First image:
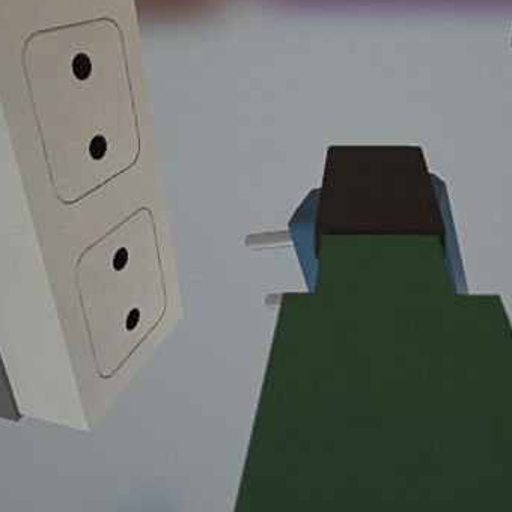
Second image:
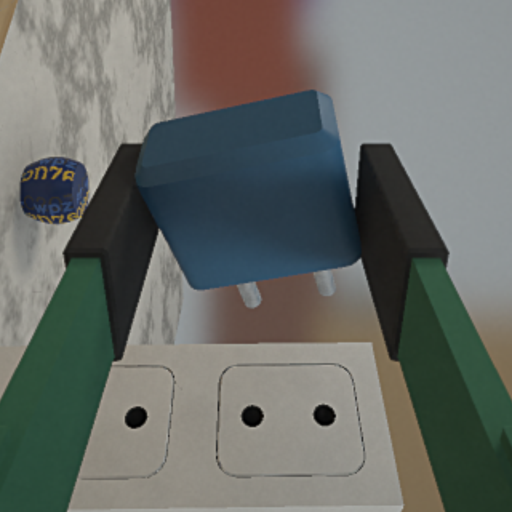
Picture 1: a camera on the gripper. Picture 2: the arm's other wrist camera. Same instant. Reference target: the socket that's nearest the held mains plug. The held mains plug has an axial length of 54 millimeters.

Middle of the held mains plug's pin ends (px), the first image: [258, 272]
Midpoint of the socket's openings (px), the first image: [126, 289]
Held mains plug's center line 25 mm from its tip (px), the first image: [343, 266]
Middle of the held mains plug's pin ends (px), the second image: [290, 296]
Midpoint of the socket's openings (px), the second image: [288, 415]
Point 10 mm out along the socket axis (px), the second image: [289, 396]
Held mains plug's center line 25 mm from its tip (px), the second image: [266, 229]
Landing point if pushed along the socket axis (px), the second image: [285, 362]
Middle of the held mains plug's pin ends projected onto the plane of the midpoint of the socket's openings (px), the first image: [160, 257]
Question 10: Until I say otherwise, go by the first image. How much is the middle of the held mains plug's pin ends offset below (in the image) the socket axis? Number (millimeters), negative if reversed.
-10
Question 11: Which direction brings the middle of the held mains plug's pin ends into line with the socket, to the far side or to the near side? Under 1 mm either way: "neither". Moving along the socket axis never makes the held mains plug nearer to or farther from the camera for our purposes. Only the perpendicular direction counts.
Near side
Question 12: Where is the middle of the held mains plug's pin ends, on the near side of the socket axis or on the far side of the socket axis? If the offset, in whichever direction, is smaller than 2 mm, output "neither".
Far side
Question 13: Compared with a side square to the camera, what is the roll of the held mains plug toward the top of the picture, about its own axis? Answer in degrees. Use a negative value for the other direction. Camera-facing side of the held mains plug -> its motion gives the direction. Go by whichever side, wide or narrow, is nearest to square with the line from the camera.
-31
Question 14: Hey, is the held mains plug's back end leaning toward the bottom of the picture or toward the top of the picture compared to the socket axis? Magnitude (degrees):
11° up
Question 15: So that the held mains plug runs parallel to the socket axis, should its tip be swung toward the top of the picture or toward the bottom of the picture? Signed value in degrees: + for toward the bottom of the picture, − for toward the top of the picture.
-11
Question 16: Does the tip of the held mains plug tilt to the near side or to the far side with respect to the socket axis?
Far side
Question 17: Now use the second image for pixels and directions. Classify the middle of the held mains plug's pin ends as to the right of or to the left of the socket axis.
Left
